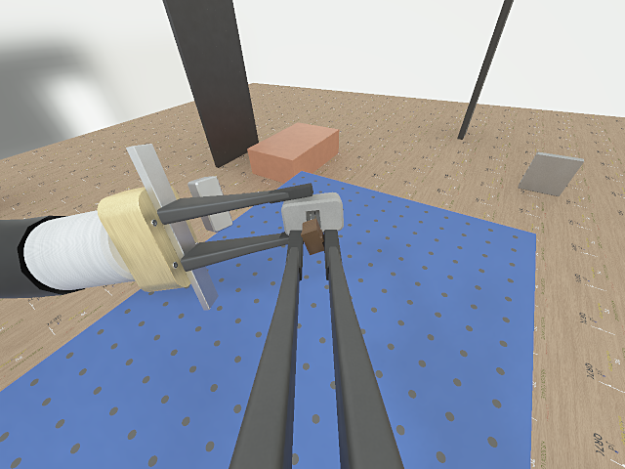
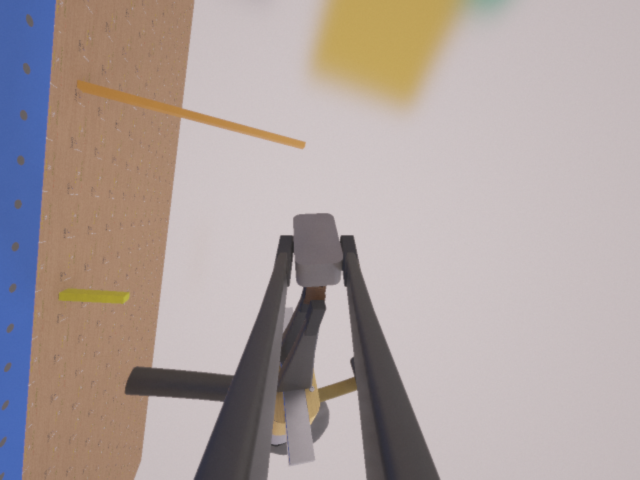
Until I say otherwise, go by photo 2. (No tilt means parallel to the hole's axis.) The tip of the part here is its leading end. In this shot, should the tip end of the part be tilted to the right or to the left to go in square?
It should be tilted to the left.
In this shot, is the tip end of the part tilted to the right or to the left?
It's tilted to the right.
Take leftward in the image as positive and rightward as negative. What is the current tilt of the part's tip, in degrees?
-5°
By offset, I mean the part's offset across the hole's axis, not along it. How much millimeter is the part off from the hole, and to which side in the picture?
2.0 mm to the right
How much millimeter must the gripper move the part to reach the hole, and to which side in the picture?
2.0 mm to the left
